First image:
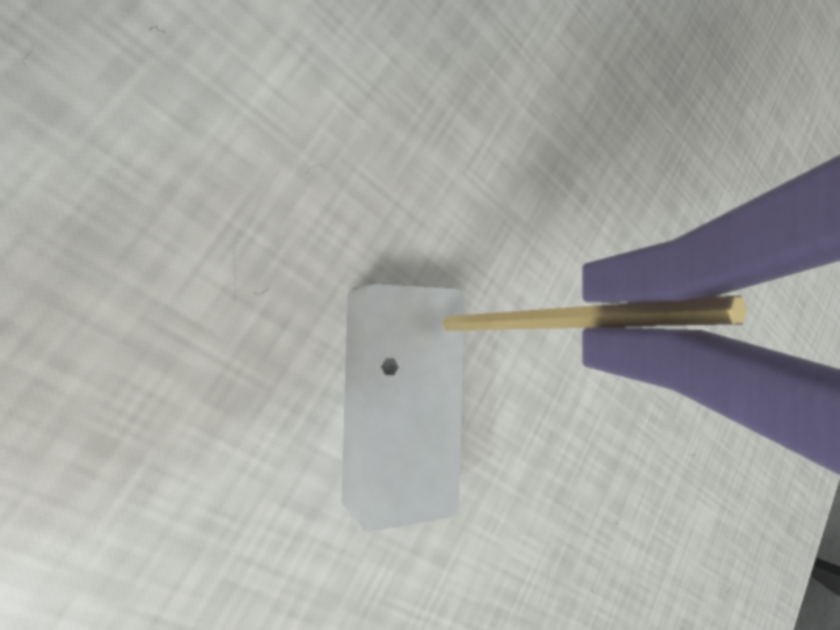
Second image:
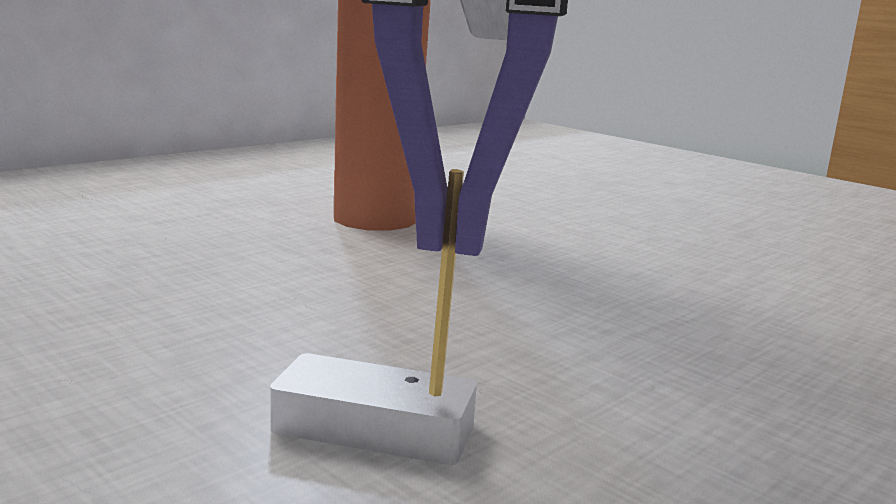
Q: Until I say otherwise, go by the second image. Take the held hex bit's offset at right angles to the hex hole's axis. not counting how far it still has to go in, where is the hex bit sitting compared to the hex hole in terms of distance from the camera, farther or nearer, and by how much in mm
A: nearer, 19.7 mm
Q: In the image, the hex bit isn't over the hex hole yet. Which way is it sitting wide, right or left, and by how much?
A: Right, 9.1 mm
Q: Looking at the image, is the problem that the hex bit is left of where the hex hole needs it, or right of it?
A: It's right of it.
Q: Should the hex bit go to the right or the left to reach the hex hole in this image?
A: The left
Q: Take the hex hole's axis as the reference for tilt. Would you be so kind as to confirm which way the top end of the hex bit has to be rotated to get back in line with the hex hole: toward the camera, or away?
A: Away
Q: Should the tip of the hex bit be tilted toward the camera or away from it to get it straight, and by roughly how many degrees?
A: Toward the camera, 4°
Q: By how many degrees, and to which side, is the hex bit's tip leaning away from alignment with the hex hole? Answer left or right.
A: 2 degrees, left
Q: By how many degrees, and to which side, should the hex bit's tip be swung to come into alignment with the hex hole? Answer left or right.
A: 2 degrees, right
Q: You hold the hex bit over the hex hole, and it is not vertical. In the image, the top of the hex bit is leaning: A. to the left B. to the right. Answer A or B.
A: B
